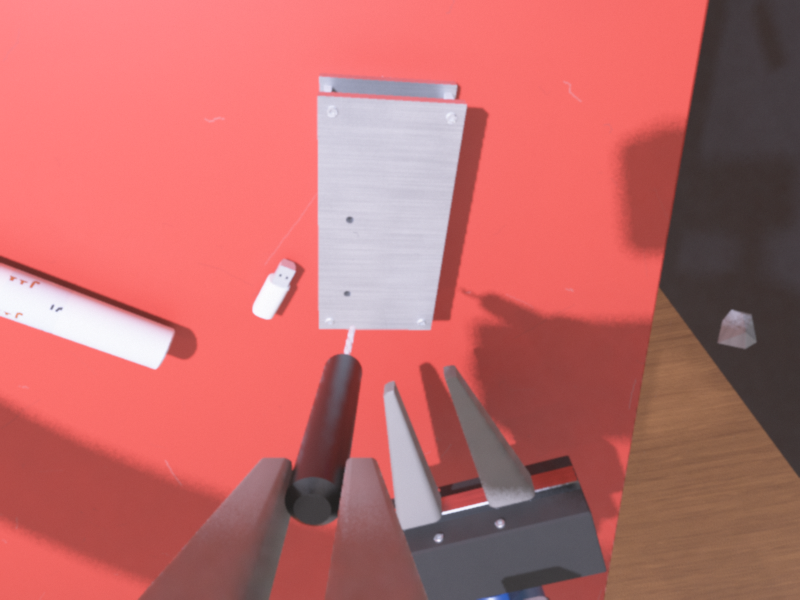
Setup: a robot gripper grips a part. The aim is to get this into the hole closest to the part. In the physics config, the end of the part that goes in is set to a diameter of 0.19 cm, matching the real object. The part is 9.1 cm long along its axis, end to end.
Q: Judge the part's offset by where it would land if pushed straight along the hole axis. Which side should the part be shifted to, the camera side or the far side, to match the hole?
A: The far side, 3.1 mm.

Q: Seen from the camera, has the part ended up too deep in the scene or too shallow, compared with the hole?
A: Too shallow

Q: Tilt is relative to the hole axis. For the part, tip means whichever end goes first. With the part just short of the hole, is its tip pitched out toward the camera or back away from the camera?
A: Back away from the camera

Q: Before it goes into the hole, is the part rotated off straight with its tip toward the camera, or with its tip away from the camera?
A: It's rotated with its tip away from the camera.

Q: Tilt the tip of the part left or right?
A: Left

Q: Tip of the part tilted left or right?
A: Right
